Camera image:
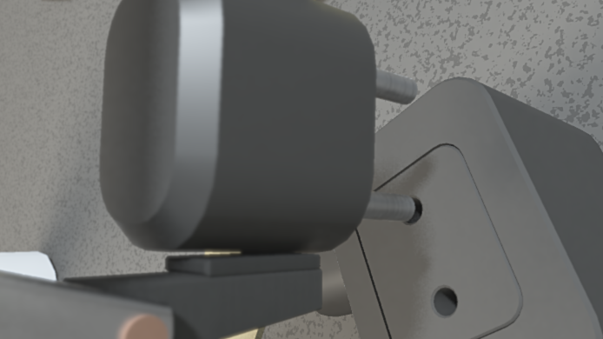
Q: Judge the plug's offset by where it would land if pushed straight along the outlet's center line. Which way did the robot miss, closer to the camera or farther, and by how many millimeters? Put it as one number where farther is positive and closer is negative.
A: -5 mm

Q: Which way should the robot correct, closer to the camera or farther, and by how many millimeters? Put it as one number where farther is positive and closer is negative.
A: +5 mm

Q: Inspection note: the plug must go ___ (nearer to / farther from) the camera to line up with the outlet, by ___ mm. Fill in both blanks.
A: Farther from, 5 mm

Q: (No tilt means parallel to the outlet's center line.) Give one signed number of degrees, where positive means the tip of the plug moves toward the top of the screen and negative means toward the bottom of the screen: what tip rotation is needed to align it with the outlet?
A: -4.5

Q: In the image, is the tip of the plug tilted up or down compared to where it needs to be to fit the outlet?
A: up

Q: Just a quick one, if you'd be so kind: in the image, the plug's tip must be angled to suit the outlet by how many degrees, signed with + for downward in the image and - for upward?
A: +4.5°

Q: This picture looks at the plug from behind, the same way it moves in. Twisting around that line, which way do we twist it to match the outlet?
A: Counterclockwise.

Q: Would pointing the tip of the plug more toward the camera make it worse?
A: No

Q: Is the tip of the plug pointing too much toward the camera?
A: No

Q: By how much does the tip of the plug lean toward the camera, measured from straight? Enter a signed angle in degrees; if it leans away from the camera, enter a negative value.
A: -1.6°

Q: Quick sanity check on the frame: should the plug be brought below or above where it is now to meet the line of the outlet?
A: Below

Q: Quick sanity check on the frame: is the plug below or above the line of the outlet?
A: Above

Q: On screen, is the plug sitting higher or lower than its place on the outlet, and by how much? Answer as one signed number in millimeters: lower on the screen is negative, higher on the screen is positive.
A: +17 mm
